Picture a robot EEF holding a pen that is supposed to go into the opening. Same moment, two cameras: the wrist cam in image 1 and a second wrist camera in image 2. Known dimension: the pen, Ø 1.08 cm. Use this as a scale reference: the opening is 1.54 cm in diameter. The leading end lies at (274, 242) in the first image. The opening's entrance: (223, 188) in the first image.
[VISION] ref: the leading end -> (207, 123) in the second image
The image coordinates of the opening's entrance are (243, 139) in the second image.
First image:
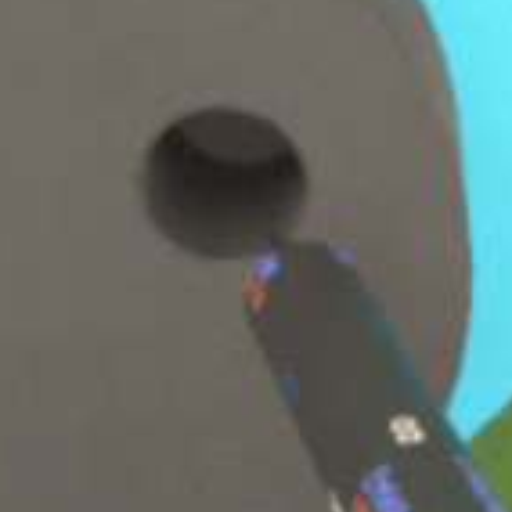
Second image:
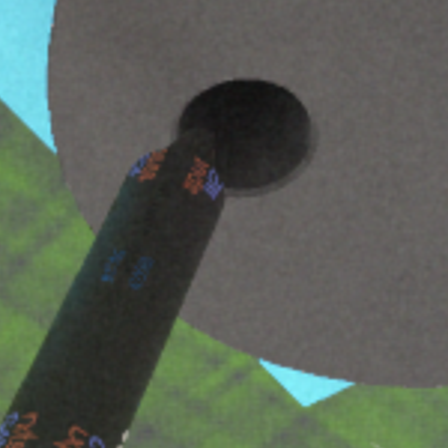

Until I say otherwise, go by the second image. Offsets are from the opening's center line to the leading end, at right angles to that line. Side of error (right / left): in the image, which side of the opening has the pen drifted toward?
Left

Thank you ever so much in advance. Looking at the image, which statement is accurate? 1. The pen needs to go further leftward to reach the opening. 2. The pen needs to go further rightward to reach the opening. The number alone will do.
2

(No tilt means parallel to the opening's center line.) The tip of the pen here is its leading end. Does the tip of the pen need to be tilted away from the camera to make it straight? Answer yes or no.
no

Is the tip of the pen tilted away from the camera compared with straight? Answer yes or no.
yes

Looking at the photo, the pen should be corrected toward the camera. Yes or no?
No
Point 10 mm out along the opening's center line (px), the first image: (216, 227)
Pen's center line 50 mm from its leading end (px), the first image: (400, 478)
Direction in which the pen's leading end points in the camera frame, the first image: [-0.36, -0.36, 0.86]
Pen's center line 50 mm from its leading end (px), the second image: (73, 410)
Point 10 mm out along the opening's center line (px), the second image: (243, 190)
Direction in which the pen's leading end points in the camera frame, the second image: [0.38, -0.63, 0.67]
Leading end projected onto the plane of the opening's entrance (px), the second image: (207, 104)
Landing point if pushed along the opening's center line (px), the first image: (276, 227)
